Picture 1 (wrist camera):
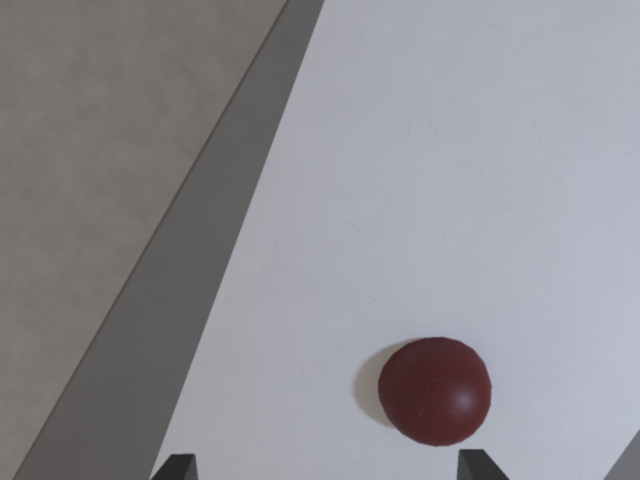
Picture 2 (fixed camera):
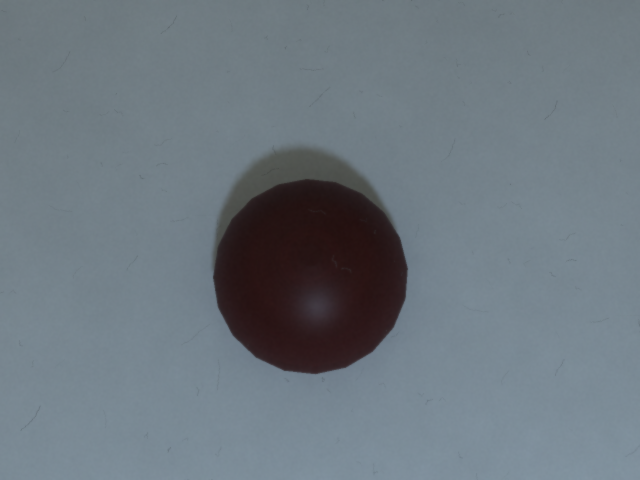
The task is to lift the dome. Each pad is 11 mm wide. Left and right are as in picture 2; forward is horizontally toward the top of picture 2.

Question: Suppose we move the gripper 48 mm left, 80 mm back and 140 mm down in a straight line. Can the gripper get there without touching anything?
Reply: Yes
